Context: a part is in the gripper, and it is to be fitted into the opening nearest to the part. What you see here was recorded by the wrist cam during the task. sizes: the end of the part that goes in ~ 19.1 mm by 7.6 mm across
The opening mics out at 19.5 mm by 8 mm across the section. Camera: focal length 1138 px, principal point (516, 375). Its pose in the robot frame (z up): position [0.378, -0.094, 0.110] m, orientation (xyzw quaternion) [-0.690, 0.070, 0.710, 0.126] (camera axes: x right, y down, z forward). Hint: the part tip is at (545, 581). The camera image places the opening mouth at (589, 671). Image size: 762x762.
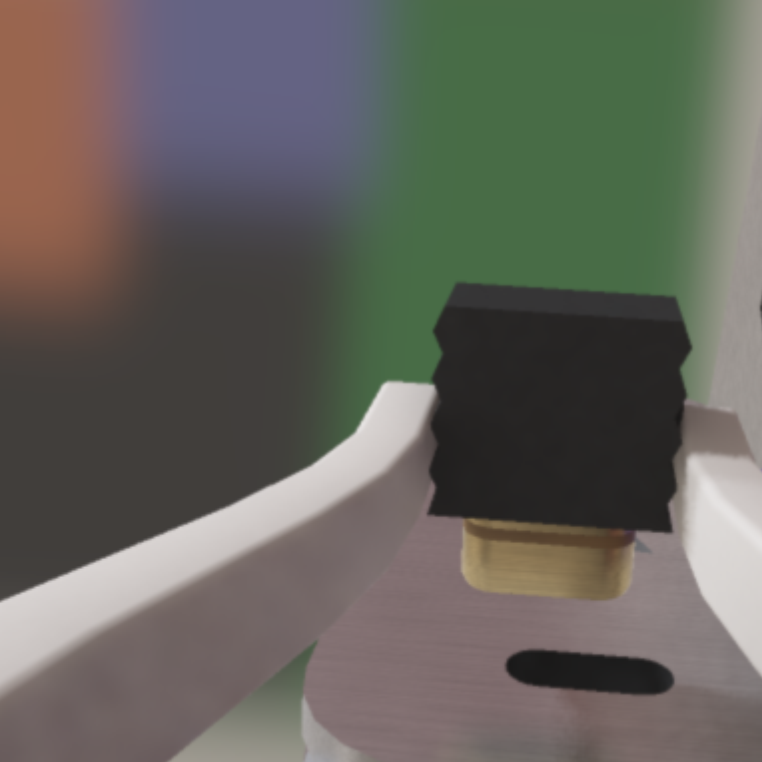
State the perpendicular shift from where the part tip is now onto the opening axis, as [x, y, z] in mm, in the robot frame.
[-0.2, 0.1, -5.8]
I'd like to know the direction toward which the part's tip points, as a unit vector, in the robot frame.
[-0.55, -0.84, -0.01]
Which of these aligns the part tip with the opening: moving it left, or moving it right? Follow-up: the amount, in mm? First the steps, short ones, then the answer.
Tip at (545, 581), opening at (589, 671)
Gap along the axis ≈ 11.2 mm
Pushed straight in, it lands at (539, 668)
Its miss has a component of 50.3 px left
Scale that way ≈ 8.68 px/mm
Offset = 50.3 / 8.68 = 5.8 mm
Answer: 5.8 mm right
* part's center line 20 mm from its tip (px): (557, 413)
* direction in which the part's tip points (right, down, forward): [-0.05, 0.95, 0.29]
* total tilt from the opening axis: 0 deg
